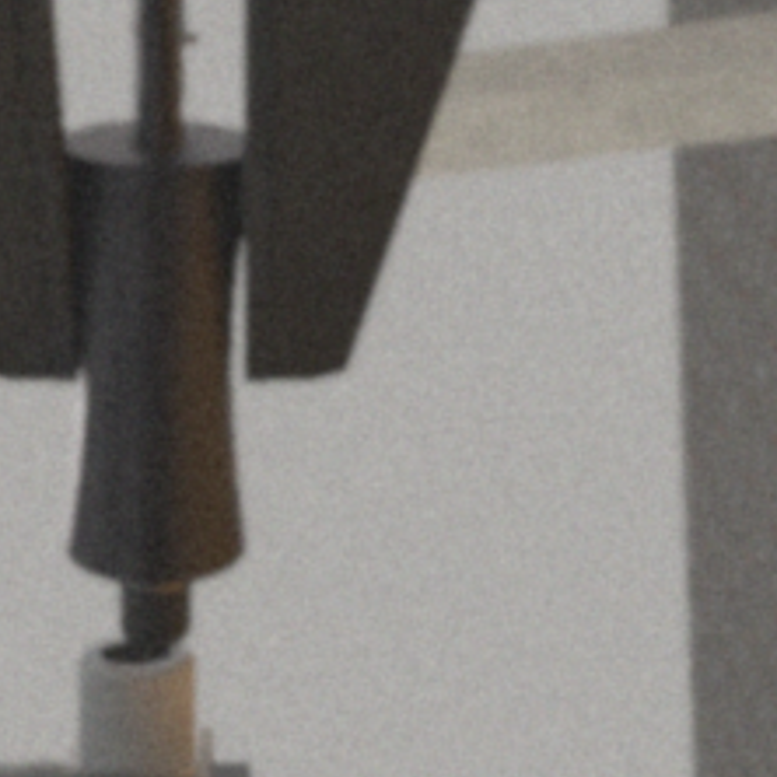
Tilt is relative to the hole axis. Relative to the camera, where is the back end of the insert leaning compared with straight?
Toward the camera

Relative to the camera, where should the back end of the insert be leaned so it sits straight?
Away from the camera

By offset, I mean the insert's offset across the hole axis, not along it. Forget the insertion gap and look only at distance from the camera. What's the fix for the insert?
Move it away from the camera.

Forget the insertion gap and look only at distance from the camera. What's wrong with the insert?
Too close to the camera.

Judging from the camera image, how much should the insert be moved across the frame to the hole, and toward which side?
1.2 mm toward the left

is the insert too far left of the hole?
no

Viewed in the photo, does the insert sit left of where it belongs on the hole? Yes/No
No
